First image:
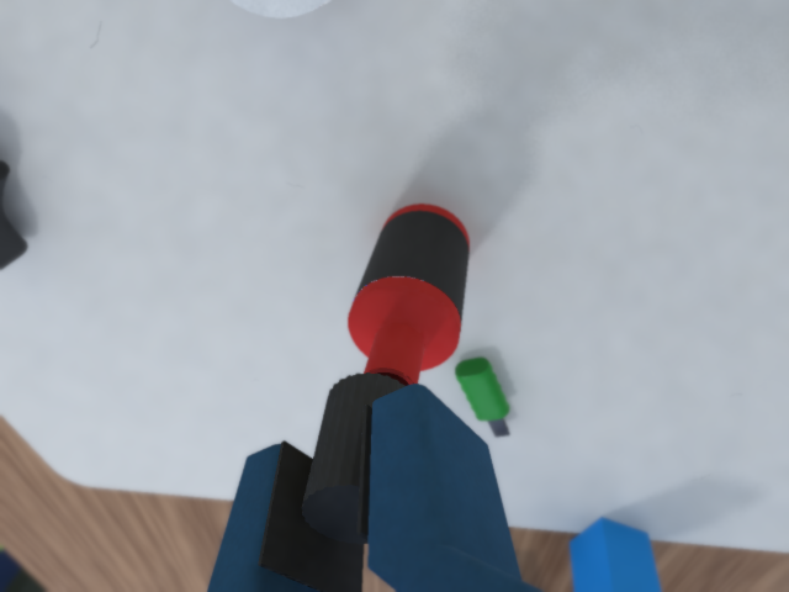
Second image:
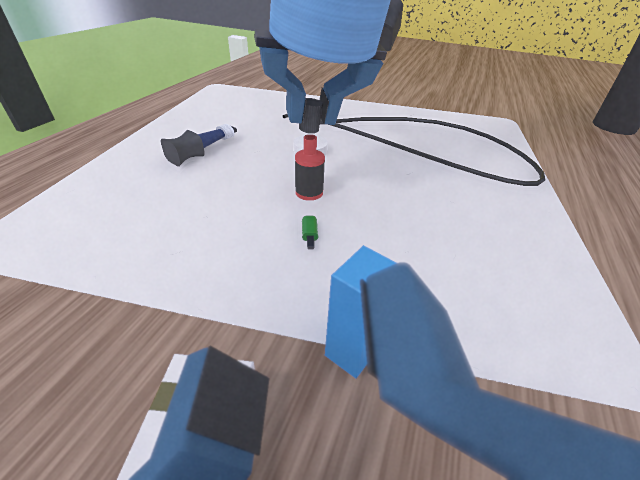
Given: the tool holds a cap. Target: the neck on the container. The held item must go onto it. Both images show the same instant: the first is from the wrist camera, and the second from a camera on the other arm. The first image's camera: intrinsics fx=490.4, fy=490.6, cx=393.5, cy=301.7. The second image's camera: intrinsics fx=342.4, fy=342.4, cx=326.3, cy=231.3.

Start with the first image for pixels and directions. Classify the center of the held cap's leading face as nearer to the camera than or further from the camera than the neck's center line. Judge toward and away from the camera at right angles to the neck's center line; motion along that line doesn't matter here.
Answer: Nearer
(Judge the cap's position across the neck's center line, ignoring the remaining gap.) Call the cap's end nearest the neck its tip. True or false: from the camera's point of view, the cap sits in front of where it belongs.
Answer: True
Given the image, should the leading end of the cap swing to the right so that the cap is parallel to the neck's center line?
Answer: Yes
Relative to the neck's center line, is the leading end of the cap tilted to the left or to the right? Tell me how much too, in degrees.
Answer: 6° left
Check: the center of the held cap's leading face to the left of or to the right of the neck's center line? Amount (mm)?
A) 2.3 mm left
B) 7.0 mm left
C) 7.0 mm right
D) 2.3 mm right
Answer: A
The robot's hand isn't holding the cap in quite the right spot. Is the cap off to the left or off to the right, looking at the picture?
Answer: It's off to the left.
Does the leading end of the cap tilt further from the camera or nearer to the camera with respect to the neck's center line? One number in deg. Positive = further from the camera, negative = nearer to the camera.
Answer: 3
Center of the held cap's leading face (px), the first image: (371, 404)
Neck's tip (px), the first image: (388, 388)
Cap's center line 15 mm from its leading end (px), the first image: (361, 477)
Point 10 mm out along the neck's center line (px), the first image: (377, 430)
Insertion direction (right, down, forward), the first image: [0.18, -0.61, 0.77]
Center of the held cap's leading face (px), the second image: (308, 129)
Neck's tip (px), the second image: (310, 137)
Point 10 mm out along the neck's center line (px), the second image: (310, 125)
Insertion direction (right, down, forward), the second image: [-0.05, 0.76, 0.64]
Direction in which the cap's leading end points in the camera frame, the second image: [-0.16, 0.75, 0.65]
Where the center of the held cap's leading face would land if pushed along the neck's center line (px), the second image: (308, 135)
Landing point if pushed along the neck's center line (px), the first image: (377, 381)
